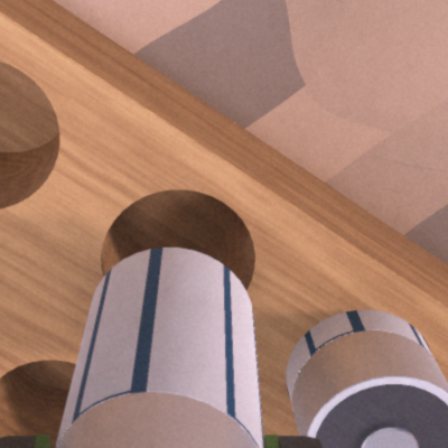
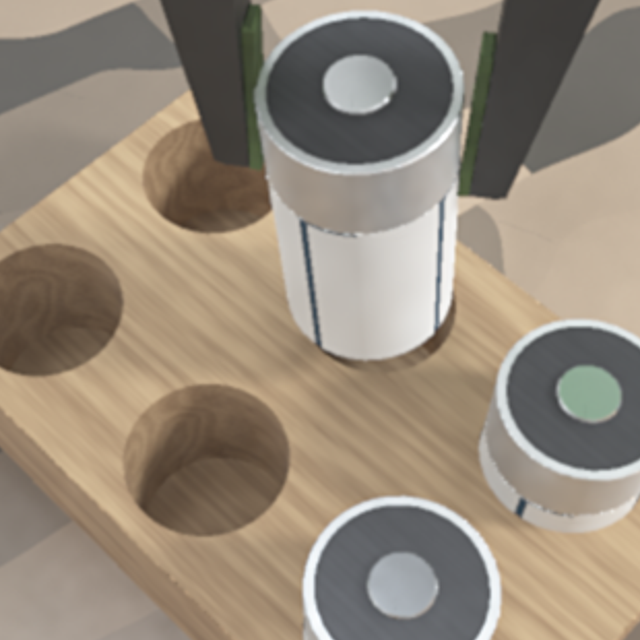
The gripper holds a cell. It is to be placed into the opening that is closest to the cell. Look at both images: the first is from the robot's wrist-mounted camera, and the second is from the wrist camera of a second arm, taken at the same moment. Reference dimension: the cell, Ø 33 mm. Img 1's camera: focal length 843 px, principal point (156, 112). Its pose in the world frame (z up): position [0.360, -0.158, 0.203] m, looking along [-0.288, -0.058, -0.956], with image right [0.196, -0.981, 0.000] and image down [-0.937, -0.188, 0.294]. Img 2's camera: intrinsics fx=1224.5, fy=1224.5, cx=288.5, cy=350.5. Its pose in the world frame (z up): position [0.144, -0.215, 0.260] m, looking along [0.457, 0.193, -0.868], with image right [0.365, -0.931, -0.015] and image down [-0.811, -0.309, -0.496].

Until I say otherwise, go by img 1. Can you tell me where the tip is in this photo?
(171, 319)
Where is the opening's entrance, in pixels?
(178, 261)
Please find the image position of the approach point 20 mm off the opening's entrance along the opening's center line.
(180, 308)
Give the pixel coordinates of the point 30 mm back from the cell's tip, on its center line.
(163, 418)
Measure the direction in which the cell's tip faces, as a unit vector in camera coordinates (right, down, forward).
[0.06, -0.33, 0.94]
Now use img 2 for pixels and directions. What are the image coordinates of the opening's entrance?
(377, 304)
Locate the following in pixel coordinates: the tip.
(369, 288)
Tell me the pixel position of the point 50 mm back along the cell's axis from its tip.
(361, 131)
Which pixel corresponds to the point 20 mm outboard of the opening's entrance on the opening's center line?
(382, 250)
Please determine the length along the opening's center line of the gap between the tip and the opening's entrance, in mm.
14.4 mm
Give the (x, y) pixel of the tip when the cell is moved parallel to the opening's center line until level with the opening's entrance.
(366, 325)
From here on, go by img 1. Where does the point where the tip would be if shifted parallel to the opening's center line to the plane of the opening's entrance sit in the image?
(170, 284)
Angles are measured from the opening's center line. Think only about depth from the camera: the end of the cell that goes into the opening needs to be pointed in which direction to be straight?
Away from the camera
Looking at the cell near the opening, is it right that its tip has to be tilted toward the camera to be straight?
No
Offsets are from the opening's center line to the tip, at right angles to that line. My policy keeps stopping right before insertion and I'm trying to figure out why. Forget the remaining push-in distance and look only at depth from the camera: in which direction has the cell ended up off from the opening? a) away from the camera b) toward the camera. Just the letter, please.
a
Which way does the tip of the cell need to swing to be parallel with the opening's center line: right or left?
left
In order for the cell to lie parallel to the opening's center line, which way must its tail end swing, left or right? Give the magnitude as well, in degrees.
right, 4 degrees
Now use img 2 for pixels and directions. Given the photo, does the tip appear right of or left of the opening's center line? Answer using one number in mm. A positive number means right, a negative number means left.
-2.0
